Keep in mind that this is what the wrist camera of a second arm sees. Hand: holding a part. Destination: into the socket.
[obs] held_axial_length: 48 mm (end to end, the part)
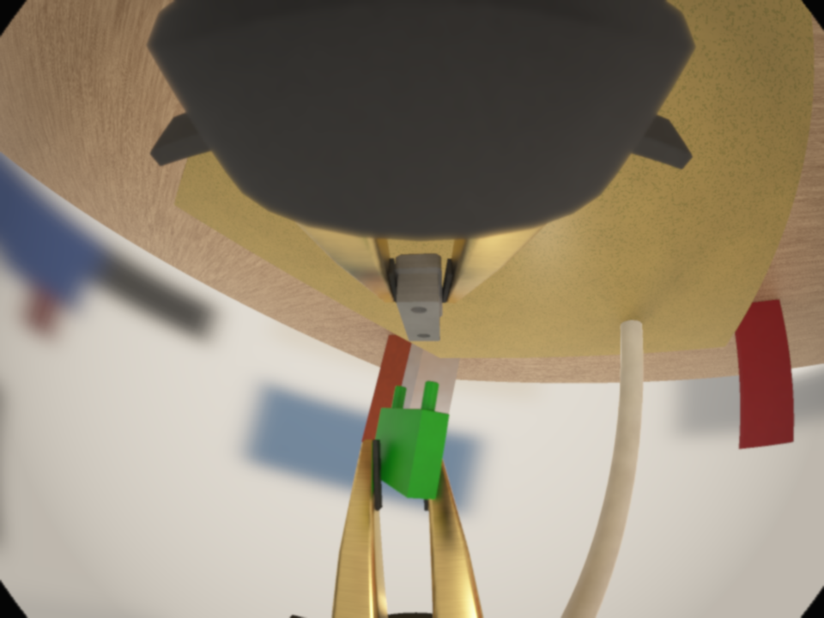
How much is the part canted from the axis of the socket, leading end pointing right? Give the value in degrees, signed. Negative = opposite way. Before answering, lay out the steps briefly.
Leading end at [415, 384]
30 mm back along its center line: [404, 447]
If it were straight, that would be at [413, 448]
The difference has a component of 9.7 px left
At about 2.21 px/mm, that's 9.7 / 2.21 = 4.4 mm
Its back end leans asin(4.4 / 30) = 8° that way, so its leading end points right
Answer: 8

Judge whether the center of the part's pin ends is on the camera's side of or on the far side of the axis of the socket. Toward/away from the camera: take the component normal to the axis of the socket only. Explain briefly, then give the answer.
Leading end at [415, 384], socket at [421, 324]
Gap along the axis ≈ 28.8 mm
Pushed straight in, it lands at [416, 327]
Its miss has a component of 2.7 px away from the camera
Scale that way ≈ 0.72 px/mm
Offset = 2.7 / 0.72 = 3.8 mm
Answer: far side

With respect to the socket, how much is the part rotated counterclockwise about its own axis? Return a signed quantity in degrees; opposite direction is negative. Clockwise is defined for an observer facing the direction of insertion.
-30

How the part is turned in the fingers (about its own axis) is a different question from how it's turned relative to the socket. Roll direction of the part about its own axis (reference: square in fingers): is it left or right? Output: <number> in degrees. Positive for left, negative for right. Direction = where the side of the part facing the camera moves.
-30

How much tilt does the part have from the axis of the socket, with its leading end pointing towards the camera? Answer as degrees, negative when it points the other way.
1

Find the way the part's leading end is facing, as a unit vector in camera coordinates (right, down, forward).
[0.17, -0.91, 0.38]
